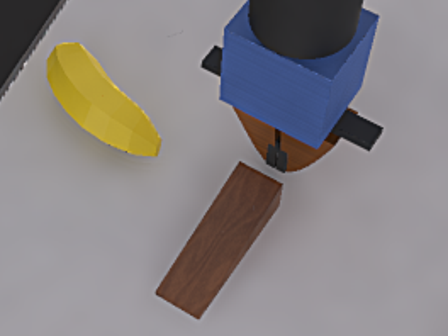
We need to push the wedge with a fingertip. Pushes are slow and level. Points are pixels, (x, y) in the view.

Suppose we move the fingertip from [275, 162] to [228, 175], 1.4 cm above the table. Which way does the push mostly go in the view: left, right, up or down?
left

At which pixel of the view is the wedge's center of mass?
[229, 227]

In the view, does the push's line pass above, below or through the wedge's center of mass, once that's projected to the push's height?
Above it

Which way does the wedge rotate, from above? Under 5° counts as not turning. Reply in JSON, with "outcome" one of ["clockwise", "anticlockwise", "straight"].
{"outcome": "anticlockwise"}
